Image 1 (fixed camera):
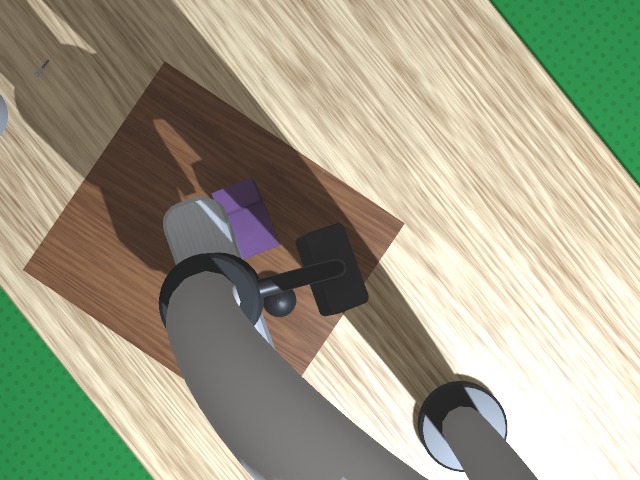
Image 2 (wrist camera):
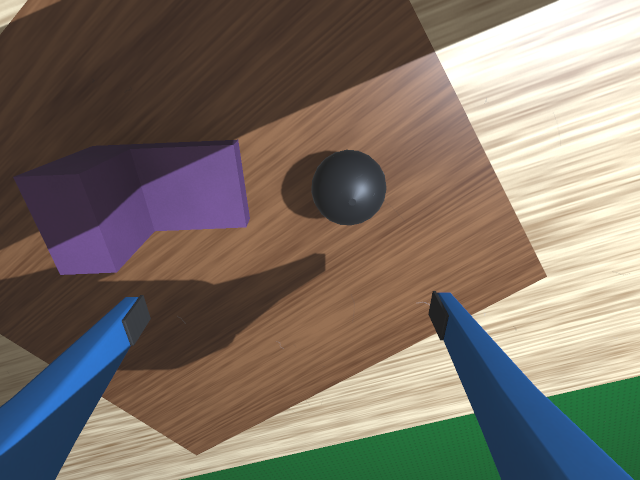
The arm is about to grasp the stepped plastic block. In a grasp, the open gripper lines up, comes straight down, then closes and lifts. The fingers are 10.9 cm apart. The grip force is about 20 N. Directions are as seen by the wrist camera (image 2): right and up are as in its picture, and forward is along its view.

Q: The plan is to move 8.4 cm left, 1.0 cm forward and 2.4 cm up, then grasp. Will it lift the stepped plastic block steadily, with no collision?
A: Yes
